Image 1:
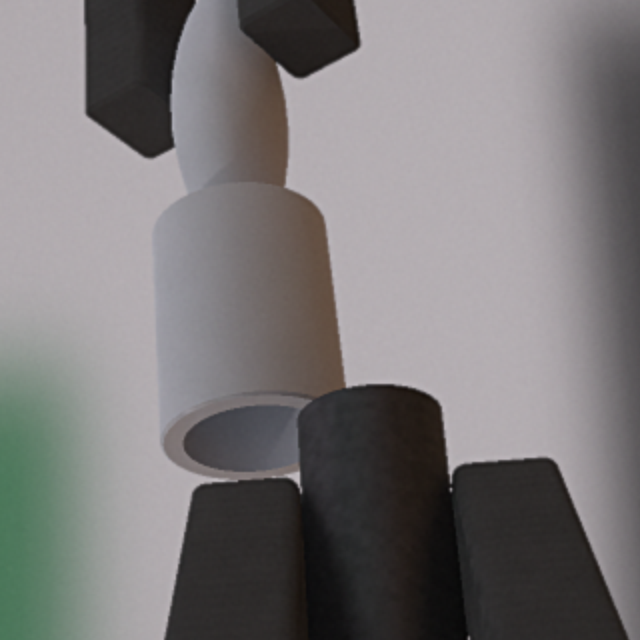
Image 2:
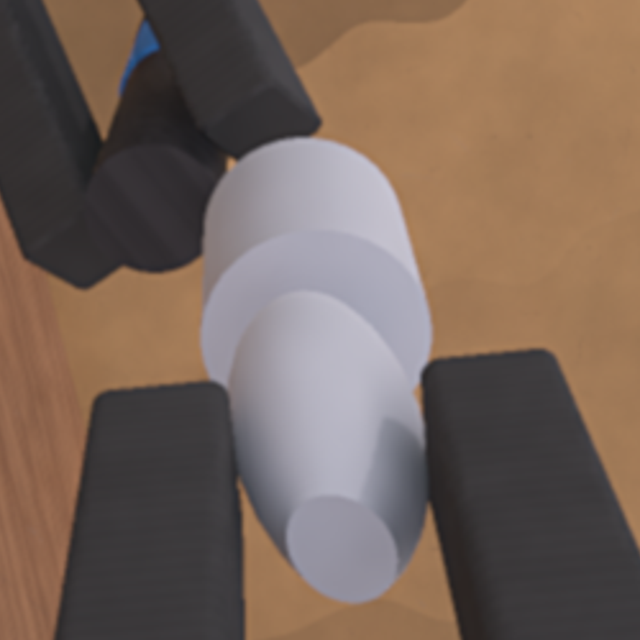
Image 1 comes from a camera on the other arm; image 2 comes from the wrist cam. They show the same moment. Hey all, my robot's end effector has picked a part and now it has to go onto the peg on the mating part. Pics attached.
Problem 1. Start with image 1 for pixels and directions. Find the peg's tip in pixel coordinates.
(369, 417)
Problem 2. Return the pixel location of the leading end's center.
(256, 439)
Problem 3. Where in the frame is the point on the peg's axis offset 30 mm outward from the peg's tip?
(347, 148)
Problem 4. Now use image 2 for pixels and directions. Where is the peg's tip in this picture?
(152, 210)
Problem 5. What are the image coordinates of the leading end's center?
(303, 231)
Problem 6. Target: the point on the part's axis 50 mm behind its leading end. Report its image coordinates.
(336, 501)
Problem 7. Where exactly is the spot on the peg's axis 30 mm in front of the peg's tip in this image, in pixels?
(119, 345)
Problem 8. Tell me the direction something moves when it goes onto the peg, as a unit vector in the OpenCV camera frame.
[0.03, -0.33, 0.94]
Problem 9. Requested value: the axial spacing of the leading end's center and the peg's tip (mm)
3.1 mm
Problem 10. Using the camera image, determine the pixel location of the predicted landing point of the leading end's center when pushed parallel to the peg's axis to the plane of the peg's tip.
(303, 219)
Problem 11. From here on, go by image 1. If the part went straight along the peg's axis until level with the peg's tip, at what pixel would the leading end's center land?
(257, 469)
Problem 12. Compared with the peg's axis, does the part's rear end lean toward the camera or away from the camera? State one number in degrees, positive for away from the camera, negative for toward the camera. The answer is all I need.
1
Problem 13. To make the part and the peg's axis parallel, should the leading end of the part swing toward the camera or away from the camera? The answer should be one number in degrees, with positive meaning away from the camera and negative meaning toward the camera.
1
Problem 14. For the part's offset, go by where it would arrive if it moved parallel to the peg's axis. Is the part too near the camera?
No
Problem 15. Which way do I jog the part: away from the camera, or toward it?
toward
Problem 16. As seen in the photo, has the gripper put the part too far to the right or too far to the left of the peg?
It has put it too far to the left.
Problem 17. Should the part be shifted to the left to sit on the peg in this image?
No
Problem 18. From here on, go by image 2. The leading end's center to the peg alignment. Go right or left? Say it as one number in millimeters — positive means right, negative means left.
-14.1
